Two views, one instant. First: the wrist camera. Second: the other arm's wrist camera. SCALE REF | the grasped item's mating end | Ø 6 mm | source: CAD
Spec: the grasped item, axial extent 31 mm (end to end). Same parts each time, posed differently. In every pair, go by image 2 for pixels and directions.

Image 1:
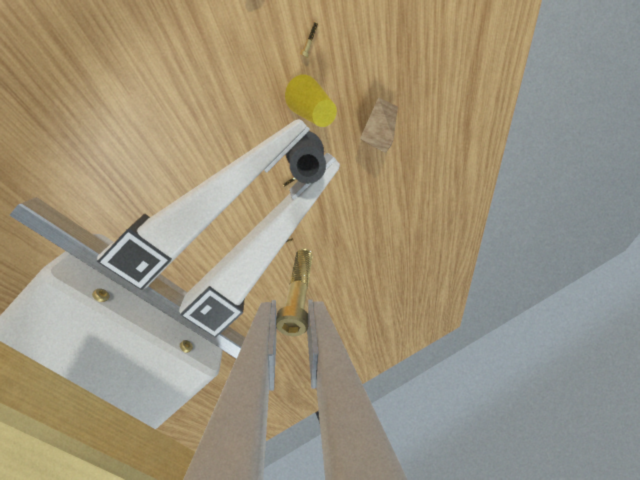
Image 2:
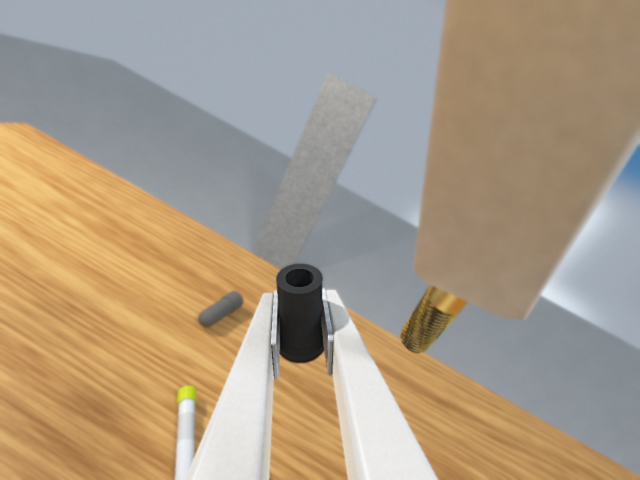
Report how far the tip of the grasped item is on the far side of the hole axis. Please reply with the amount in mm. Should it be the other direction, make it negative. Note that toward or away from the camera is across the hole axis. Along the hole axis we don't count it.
-16
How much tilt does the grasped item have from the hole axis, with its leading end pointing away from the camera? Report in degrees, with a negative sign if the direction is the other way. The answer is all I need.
14
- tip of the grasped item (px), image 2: (414, 339)

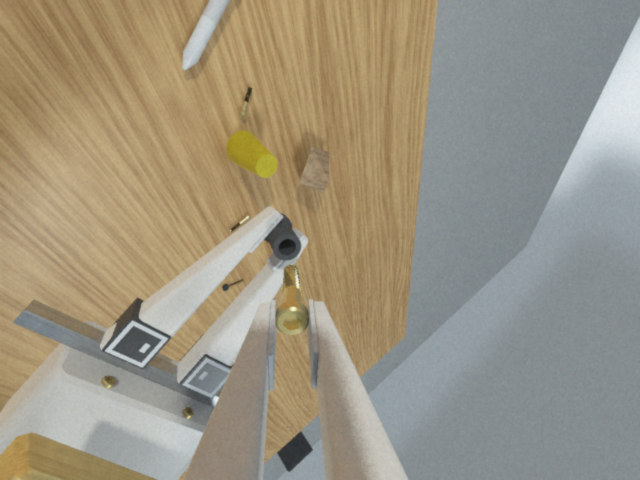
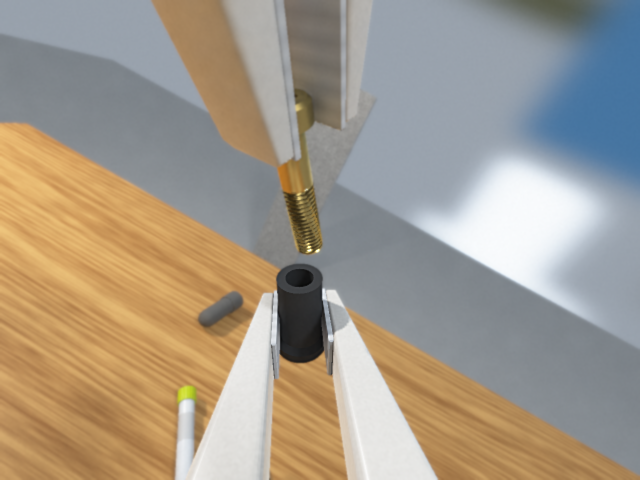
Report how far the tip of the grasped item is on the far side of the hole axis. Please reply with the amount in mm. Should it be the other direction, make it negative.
-4
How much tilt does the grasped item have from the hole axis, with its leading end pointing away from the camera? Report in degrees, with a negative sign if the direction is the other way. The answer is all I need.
10
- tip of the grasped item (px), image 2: (309, 245)
